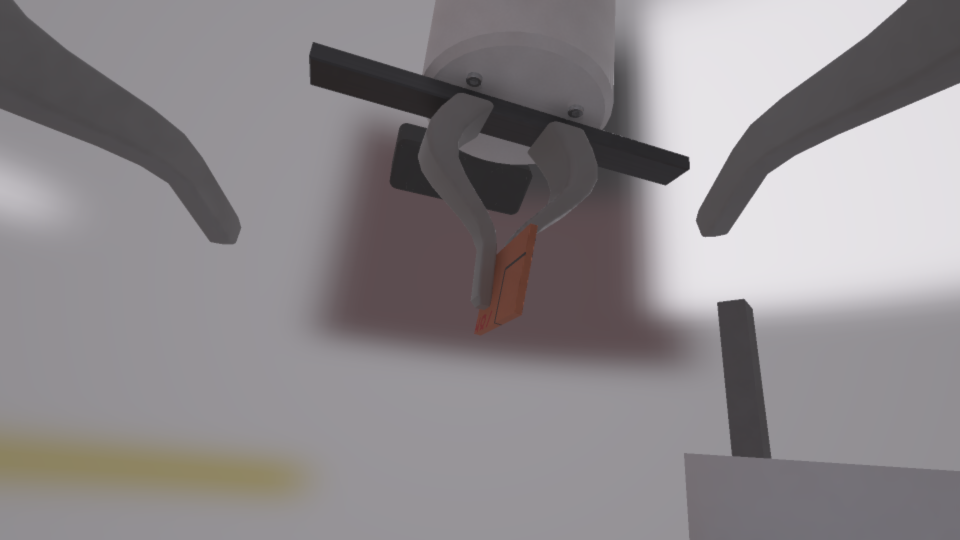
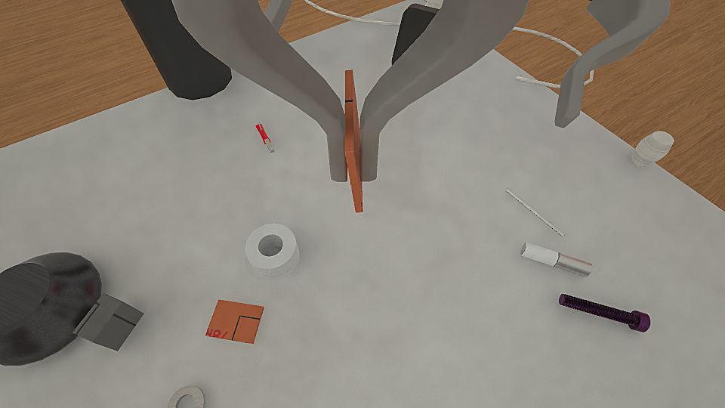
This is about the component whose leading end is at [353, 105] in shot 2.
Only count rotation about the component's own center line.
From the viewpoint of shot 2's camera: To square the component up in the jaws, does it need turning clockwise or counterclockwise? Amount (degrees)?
5.6° clockwise
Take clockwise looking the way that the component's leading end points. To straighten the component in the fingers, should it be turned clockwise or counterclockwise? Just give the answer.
Clockwise
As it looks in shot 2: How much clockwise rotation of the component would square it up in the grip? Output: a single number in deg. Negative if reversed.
5.6
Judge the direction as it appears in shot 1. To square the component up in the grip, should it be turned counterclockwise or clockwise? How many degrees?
5.6° counterclockwise
